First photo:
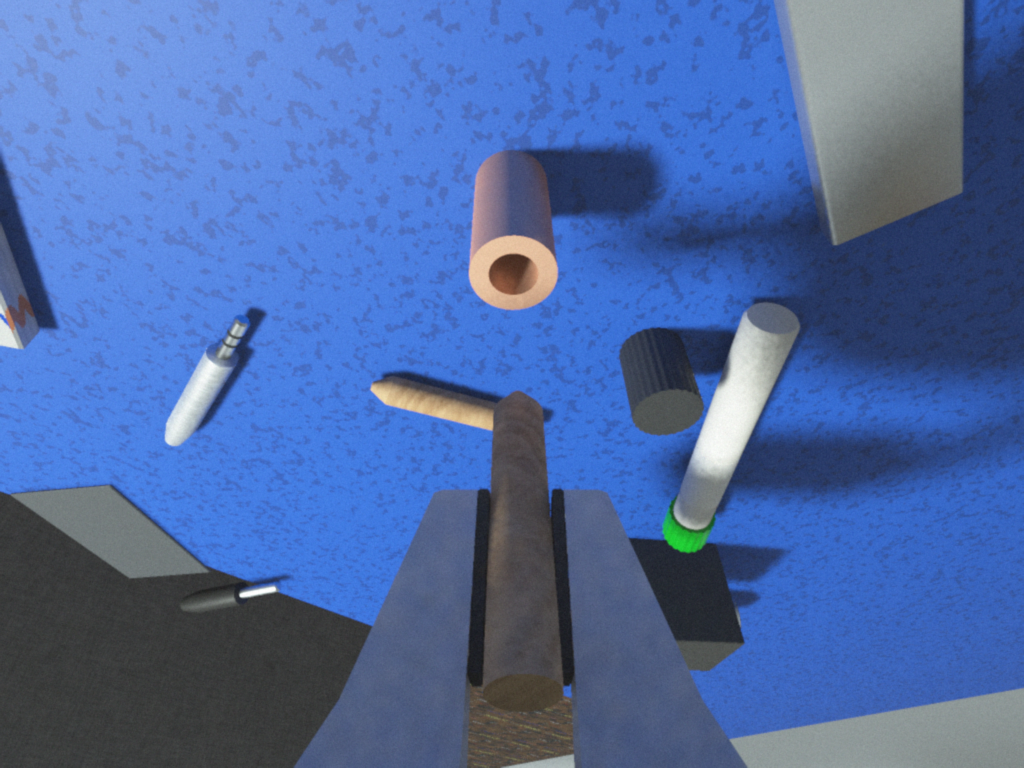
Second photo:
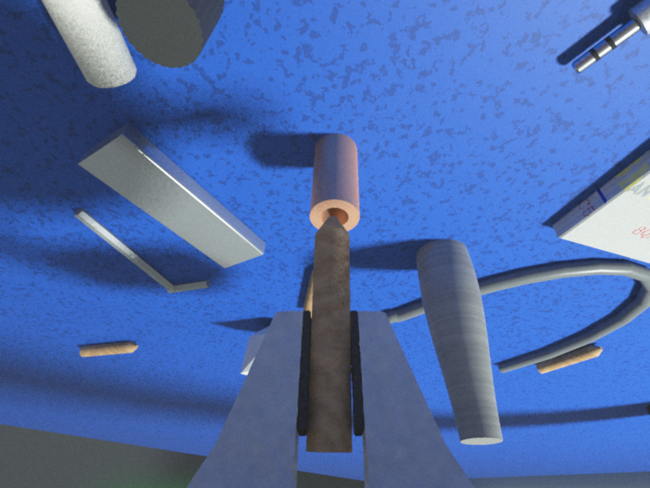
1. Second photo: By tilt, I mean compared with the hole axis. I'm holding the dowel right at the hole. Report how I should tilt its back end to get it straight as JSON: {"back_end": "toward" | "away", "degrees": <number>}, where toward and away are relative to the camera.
{"back_end": "toward", "degrees": 9}

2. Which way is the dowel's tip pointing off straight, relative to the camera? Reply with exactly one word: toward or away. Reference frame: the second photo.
toward

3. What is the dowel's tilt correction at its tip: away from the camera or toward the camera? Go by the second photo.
The tip needs 9° away from the camera.

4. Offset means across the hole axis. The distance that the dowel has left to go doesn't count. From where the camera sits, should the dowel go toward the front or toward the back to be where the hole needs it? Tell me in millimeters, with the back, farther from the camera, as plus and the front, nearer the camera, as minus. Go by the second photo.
+14 mm

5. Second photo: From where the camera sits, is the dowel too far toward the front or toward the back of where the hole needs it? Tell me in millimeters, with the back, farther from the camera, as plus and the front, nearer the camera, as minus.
-14 mm

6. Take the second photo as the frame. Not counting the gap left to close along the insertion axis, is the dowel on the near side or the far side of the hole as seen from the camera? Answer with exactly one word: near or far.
near
